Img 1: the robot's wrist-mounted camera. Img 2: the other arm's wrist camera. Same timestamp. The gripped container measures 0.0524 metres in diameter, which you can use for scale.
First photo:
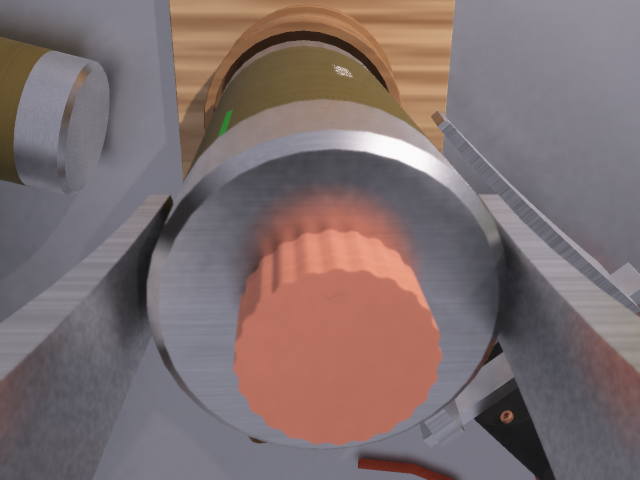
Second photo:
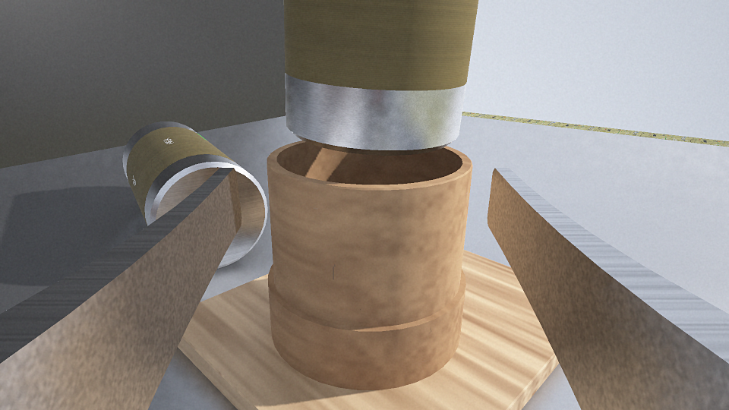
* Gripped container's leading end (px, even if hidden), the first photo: [303, 129]
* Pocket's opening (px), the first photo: [303, 126]
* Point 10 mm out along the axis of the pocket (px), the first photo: [302, 133]
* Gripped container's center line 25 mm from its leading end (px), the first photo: [306, 151]
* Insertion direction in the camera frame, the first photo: [0.00, -0.39, 0.92]
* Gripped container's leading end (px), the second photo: [372, 131]
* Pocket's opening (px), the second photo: [369, 156]
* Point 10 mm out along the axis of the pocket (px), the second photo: [370, 124]
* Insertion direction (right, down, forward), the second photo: [-0.02, 0.93, 0.36]
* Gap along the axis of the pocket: 7.8 mm
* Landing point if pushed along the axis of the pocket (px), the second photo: [371, 155]
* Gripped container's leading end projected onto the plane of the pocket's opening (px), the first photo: [304, 124]
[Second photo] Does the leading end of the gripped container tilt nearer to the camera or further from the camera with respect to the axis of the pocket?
Further
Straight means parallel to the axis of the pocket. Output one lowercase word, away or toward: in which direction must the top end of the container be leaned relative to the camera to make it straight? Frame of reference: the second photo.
away
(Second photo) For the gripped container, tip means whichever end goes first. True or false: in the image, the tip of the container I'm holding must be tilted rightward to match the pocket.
True
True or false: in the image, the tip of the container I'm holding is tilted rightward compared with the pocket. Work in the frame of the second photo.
False
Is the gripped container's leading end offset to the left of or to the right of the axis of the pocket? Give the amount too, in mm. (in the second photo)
Right, 0.6 mm
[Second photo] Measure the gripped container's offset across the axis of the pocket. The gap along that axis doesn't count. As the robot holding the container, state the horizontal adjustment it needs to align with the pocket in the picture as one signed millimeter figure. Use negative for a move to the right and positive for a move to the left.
+0.6 mm
